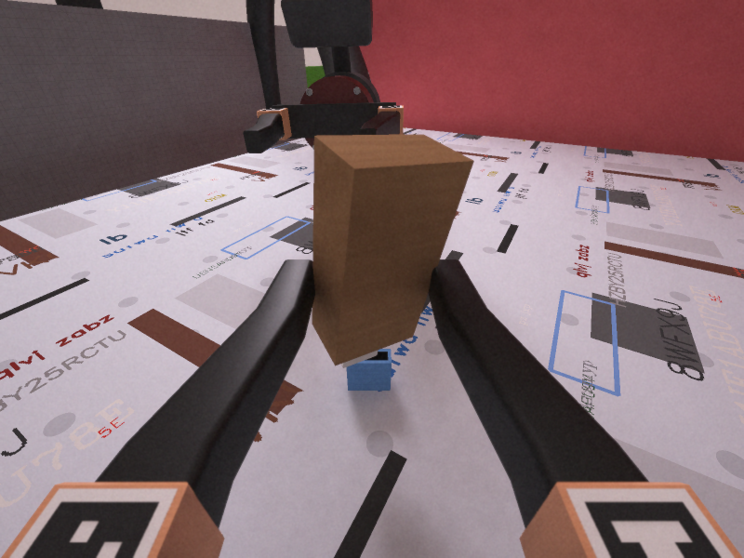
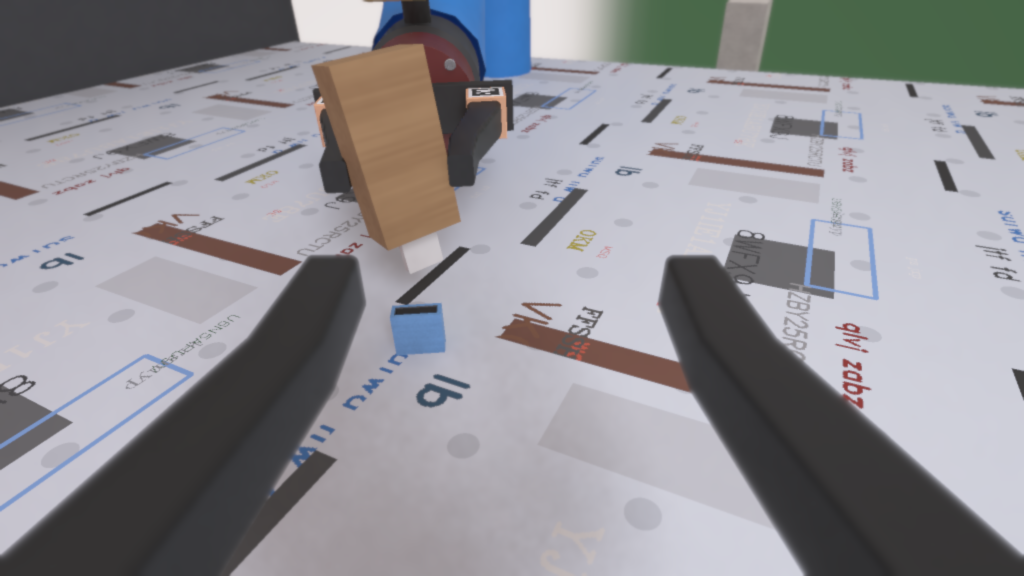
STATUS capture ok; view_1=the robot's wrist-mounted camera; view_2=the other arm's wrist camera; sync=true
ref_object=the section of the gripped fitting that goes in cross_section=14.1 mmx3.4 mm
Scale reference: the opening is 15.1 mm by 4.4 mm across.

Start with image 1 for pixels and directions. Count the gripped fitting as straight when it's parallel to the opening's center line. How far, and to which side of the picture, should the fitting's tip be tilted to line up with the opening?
8° to the right
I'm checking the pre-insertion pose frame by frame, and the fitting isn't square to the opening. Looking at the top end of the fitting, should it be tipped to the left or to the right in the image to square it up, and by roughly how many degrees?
To the left, about 8°
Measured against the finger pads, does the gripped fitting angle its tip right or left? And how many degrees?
8° left
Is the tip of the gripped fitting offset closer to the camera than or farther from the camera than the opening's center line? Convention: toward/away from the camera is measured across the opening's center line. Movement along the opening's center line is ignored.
Closer
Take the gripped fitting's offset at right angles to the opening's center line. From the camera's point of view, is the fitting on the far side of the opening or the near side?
The near side
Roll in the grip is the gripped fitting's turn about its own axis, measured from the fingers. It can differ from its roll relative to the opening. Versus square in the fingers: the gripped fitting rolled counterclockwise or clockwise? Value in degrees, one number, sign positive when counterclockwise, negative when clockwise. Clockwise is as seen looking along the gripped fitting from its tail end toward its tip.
30
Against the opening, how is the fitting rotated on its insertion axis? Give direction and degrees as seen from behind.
Anticlockwise 30°
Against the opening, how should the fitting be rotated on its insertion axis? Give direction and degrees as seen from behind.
Clockwise 30°
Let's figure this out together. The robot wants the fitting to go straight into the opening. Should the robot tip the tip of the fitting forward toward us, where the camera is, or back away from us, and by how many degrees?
Forward toward us, 4 degrees.
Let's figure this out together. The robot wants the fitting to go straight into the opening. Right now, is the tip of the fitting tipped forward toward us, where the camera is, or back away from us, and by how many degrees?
Back away from us, 4 degrees.
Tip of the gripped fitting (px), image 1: [357, 358]
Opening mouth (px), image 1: [368, 355]
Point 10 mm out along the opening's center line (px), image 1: [368, 338]
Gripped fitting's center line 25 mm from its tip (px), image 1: [366, 309]
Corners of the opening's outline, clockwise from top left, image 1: [351, 351], [386, 351], [387, 359], [350, 359]
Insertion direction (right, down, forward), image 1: [0.00, 0.82, 0.57]
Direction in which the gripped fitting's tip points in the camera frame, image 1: [-0.14, 0.77, 0.62]
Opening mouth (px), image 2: [416, 310]
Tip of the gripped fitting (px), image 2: [425, 265]
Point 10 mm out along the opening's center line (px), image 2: [412, 287]
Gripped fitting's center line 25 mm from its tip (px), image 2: [407, 203]
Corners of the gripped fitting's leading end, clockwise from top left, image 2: [407, 271], [438, 257], [442, 260], [410, 273]
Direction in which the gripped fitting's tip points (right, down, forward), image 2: [0.17, 0.86, 0.48]
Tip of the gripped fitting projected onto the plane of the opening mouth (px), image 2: [428, 291]
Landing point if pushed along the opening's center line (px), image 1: [358, 379]
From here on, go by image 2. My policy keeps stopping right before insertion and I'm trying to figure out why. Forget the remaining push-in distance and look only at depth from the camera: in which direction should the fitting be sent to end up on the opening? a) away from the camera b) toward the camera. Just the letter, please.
b
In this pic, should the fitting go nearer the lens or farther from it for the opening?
Nearer
